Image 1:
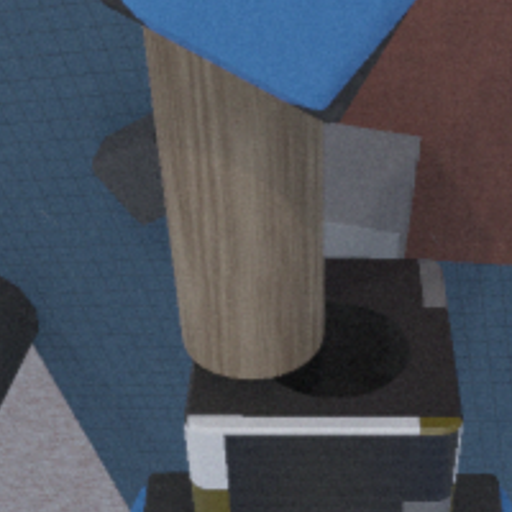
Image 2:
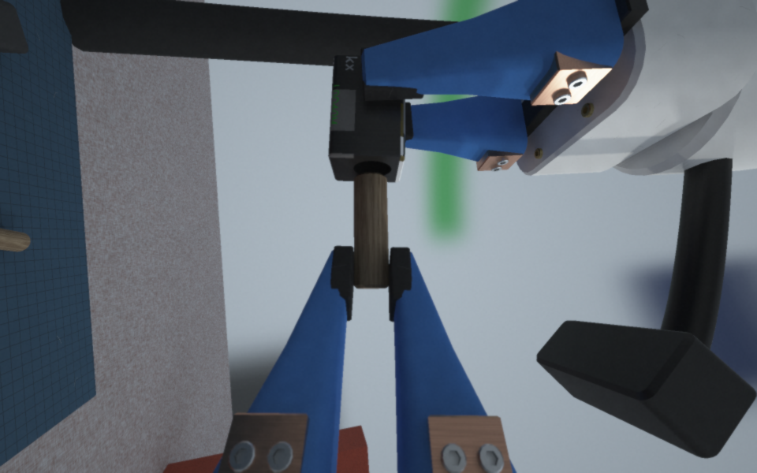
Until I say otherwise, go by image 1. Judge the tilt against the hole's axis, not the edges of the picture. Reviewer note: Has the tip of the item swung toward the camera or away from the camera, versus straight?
The tip has swung 2° away from the camera.
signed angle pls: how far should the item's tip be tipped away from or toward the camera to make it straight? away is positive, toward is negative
-2°
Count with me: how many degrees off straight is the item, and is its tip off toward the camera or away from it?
2 degrees, away from the camera.
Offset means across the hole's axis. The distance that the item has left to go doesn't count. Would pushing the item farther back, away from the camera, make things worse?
Yes
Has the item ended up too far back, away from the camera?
Yes
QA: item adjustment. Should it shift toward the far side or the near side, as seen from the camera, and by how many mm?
Near side, 1.1 mm
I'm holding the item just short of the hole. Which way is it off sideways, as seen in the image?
Left.
